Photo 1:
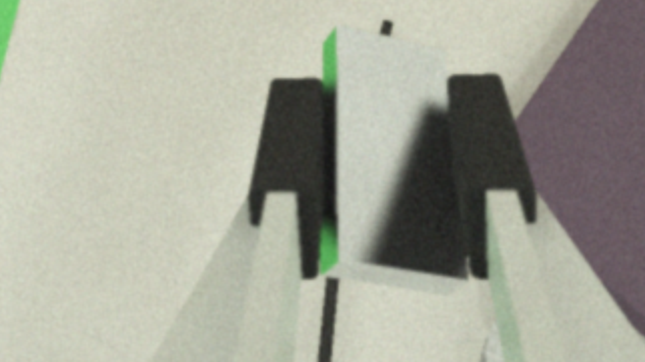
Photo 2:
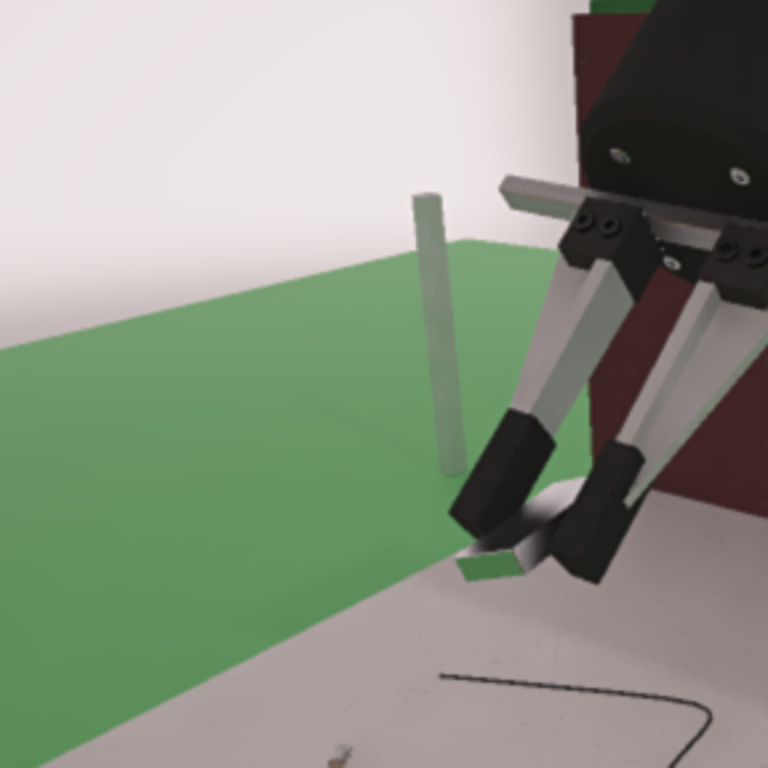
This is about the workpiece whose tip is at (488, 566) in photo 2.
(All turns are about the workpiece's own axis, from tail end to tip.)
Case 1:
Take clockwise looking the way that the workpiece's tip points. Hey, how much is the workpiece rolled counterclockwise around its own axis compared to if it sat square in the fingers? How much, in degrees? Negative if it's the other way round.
-26
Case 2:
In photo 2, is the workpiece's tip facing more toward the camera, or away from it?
Toward
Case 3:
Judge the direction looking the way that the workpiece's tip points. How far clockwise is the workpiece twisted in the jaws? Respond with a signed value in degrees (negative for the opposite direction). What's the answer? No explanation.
26
